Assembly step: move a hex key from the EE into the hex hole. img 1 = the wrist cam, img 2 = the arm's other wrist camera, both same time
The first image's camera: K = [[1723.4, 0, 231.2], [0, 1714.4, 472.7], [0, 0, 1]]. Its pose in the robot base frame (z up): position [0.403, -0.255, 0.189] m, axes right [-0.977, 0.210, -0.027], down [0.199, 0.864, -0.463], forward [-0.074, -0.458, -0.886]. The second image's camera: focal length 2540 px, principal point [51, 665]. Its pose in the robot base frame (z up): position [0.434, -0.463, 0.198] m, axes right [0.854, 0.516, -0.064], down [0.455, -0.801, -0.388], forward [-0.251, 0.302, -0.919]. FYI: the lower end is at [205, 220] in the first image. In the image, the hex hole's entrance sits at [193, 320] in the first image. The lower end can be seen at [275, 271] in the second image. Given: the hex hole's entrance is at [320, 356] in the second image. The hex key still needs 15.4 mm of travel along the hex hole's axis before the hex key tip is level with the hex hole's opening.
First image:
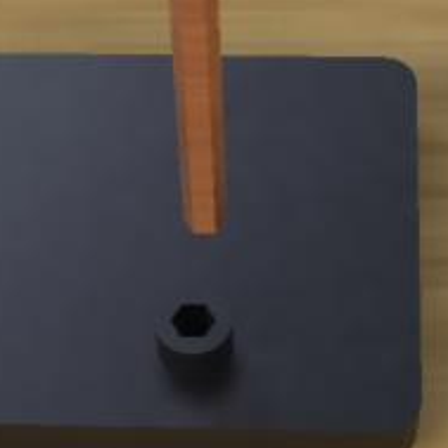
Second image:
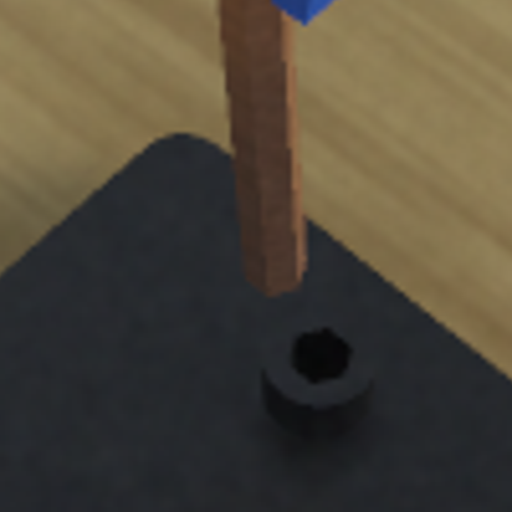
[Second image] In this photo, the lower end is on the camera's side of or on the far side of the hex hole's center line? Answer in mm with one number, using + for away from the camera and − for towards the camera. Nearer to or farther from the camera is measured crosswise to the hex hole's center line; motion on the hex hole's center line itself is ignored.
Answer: -1
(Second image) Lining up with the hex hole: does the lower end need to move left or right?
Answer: Right
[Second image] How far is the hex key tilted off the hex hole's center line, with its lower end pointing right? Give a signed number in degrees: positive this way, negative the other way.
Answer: 3
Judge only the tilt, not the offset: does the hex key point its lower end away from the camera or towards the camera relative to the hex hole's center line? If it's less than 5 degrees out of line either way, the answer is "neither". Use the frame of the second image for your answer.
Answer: neither
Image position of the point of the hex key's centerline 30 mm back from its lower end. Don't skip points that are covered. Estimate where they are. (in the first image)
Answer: [194, 23]
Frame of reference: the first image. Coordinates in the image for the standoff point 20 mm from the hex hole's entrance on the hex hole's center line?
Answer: [184, 222]
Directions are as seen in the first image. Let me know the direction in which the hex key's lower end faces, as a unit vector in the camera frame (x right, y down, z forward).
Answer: [0.02, 0.53, 0.85]
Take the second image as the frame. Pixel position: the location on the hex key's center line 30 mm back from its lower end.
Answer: [258, 52]
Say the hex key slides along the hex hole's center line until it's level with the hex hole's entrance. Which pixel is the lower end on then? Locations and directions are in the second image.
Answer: [272, 370]
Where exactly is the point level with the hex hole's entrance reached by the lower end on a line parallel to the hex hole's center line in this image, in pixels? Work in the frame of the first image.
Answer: [210, 295]
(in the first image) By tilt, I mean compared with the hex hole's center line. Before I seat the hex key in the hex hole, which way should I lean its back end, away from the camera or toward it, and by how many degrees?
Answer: Toward the camera, by 4 degrees.
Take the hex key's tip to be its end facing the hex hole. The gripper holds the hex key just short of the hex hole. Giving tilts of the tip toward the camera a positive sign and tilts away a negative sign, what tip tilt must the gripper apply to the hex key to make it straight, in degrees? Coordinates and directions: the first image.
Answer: -4°
